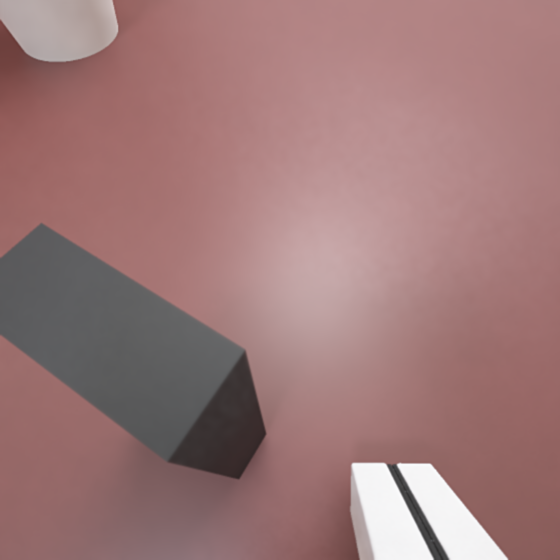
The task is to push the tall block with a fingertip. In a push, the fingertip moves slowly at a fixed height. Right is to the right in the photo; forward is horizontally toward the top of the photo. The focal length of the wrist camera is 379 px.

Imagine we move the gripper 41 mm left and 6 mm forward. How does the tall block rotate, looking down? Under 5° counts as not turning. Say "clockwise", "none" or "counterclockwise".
clockwise

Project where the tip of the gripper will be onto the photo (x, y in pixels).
(224, 461)

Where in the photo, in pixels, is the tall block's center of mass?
(173, 393)
